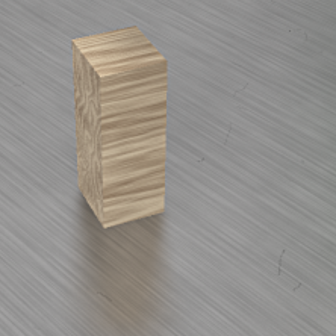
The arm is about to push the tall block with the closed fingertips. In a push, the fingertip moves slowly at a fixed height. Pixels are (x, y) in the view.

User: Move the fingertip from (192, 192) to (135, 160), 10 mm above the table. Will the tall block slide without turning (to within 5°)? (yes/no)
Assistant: no
